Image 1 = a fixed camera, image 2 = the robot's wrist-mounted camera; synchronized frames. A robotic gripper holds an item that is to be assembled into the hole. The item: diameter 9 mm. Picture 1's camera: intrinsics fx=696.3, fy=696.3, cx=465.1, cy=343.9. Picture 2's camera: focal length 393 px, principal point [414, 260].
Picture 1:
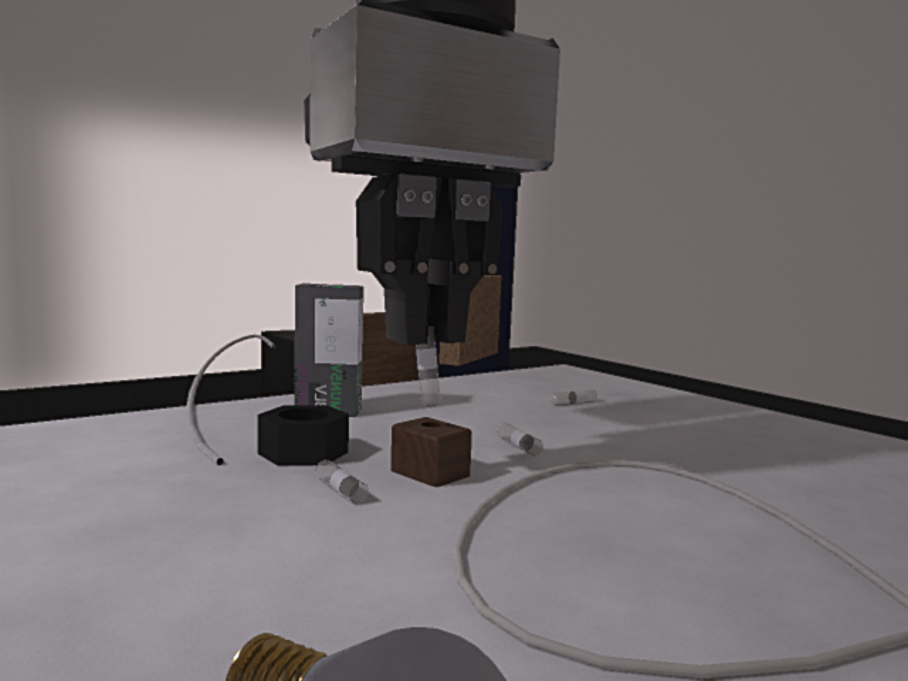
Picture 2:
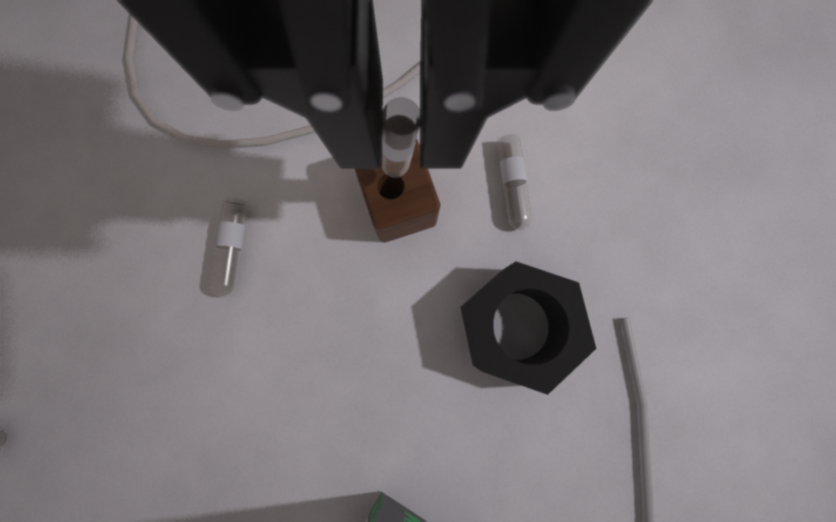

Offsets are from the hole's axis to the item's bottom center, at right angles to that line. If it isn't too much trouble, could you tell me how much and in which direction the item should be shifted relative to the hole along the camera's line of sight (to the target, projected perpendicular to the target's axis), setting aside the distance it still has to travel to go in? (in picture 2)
3 mm toward the camera
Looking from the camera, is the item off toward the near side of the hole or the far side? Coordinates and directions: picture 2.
Far side
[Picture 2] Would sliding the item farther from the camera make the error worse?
Yes
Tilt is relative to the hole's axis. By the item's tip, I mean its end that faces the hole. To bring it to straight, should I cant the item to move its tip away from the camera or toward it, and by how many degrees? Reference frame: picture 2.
Tip toward the camera, 6°
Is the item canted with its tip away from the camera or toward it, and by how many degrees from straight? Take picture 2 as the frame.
Tip away from the camera, 6°
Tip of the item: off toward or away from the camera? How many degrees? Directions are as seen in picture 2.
Away, 6°
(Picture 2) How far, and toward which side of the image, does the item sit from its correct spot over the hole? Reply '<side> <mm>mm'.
right 2mm
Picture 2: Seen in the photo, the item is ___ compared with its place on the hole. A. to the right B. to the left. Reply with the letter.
A
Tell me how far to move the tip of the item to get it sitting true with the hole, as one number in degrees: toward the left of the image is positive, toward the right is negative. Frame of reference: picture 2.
-5°
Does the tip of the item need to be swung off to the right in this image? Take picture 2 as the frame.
Yes.
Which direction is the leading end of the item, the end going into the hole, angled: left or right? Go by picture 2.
left
